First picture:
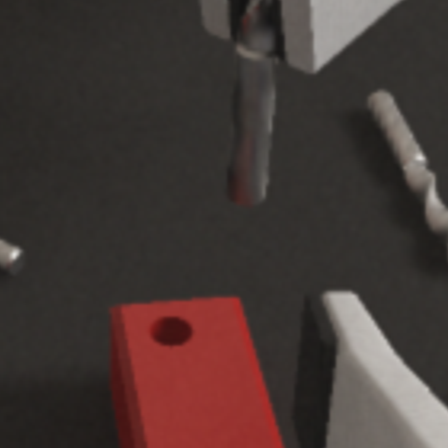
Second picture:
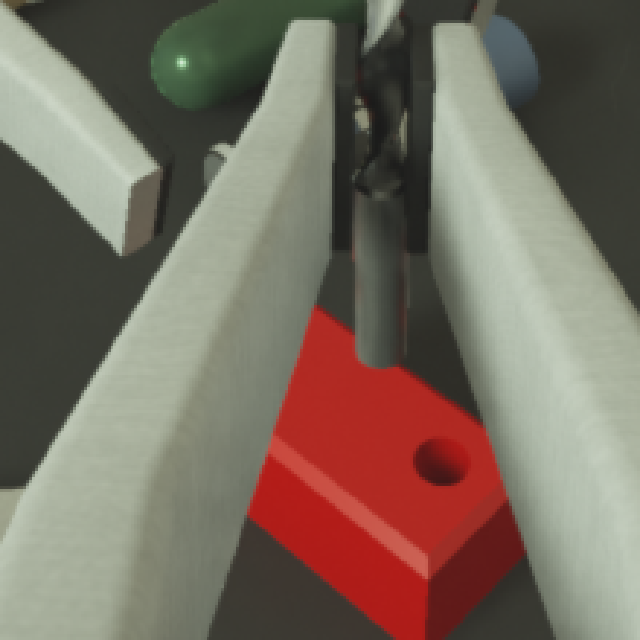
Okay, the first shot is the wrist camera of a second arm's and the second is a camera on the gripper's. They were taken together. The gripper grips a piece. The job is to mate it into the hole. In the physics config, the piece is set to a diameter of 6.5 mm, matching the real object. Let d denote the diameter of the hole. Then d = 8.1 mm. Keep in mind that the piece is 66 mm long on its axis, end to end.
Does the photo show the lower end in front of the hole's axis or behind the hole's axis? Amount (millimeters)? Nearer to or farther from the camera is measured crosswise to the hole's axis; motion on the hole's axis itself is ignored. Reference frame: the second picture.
in front, 7.3 mm
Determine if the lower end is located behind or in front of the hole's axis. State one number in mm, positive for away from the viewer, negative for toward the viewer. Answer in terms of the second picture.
-7.3
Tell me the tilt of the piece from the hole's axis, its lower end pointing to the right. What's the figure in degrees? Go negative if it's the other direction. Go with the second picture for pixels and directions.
1
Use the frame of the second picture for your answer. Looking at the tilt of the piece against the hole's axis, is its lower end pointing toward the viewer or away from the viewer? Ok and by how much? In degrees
toward, 2°
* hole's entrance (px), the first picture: (171, 331)
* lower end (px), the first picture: (245, 196)
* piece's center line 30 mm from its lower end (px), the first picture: (257, 41)
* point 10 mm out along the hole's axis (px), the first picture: (172, 290)
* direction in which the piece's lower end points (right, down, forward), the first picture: [0.04, 0.73, 0.68]
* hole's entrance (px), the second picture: (441, 461)
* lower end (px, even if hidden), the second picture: (381, 352)
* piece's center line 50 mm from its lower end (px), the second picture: (382, 33)
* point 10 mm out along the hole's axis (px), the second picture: (444, 417)
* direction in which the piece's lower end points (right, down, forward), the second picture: [0.02, 0.80, 0.60]
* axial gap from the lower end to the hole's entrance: 31.6 mm
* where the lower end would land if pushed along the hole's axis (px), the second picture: (377, 502)
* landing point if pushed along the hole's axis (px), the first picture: (232, 334)
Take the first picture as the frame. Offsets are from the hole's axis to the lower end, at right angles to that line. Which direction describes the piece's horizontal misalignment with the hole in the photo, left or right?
Right
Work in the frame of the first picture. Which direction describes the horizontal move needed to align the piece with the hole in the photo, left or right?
Left
